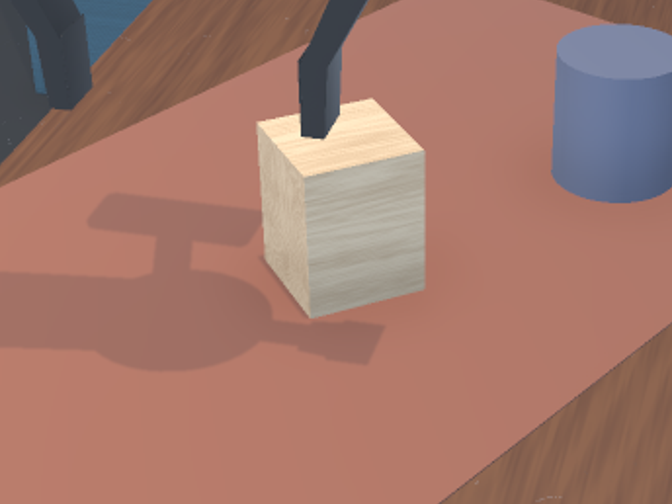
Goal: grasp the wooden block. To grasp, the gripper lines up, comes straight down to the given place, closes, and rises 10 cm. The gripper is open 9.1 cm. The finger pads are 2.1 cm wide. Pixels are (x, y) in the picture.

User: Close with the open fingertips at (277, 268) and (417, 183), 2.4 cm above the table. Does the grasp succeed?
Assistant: Yes
